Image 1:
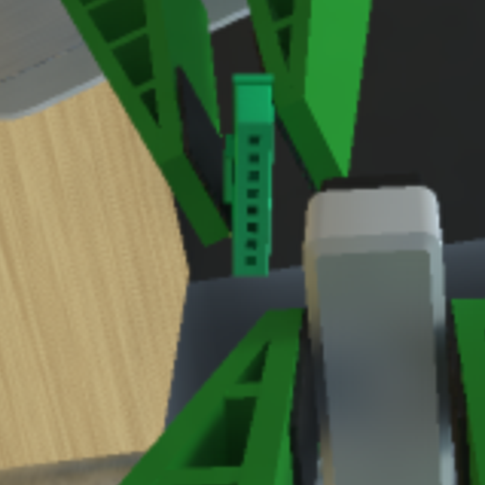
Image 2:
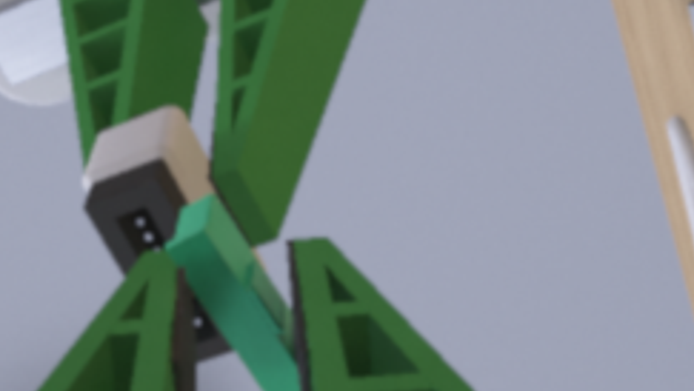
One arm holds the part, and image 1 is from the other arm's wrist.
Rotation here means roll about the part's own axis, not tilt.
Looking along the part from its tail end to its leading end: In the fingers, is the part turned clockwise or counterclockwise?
Counterclockwise
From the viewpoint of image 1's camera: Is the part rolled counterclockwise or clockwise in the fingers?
Clockwise
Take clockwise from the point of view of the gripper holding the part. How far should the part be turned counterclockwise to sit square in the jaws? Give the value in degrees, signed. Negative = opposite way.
-26.6
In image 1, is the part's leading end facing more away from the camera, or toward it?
Toward
